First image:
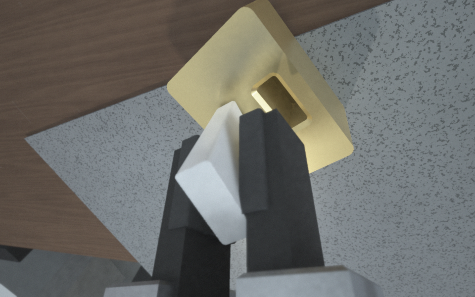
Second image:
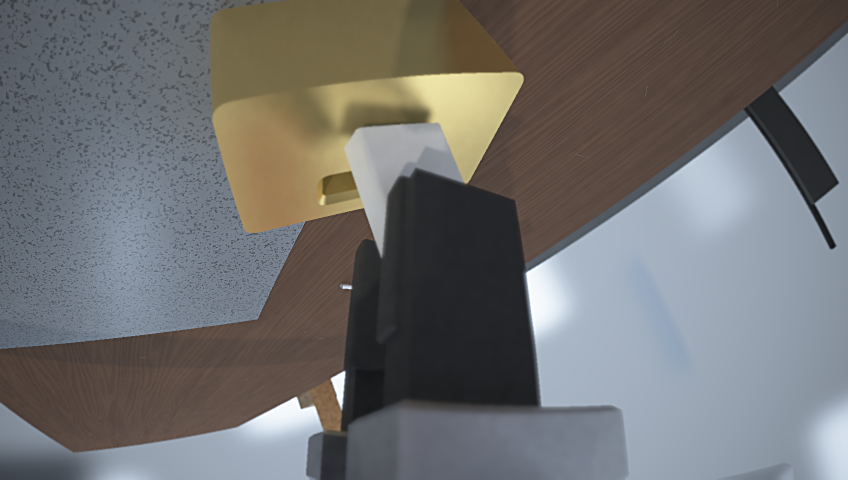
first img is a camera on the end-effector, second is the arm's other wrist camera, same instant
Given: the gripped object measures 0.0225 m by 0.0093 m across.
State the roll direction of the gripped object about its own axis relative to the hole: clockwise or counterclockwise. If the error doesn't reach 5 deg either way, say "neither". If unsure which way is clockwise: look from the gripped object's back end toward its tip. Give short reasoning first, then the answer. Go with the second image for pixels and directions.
Across its tip, its midline runs from [349, 138] to [431, 131]
Matched to the hole, that would run from [347, 144] to [435, 127]
So it's rolled about 12° clockwise
Final answer: Clockwise

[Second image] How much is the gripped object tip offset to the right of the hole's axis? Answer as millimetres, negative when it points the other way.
+11.2

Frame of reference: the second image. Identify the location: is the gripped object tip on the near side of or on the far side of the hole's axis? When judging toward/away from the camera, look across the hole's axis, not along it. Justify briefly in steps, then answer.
The second image: tip at [393, 134], hole at [365, 183]
The first image: tip at [237, 127], hole at [281, 105]
Let g be the gap along the axis, d the offset away from the second image's camera, and s the offset to the right in the second image
s ≈ 11.2 mm
In the second image it looks -8.3 mm out along the axis: 0.84 g + 0.54 d - 0.03 s = -8.3
In the first image it looks 12.8 mm out along the axis: 0.43 g - 0.85 d - 0.31 s = 12.8
Solving: g = 2.1 mm, d = -18.1 mm
Final answer: Near side

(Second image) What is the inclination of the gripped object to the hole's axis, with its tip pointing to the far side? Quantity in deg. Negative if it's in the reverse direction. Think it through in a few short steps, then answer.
If it were straight, the gripped object would be seen about 52° from end-on
It's seen about 66° from end-on
Its back end leans 66 - 52 = 14° to the far side, so its tip points to the near side
Final answer: -14
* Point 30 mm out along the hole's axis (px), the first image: [272, 146]
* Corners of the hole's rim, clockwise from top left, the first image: [254, 91], [274, 76], [308, 120], [288, 132]
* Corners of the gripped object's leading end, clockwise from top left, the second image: [357, 127], [441, 122], [422, 140], [342, 149]
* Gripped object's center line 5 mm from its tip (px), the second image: [400, 153]
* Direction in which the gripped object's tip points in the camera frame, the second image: [-0.35, -0.93, 0.13]
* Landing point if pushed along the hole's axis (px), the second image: [390, 128]
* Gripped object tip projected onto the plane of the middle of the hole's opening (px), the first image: [238, 124]
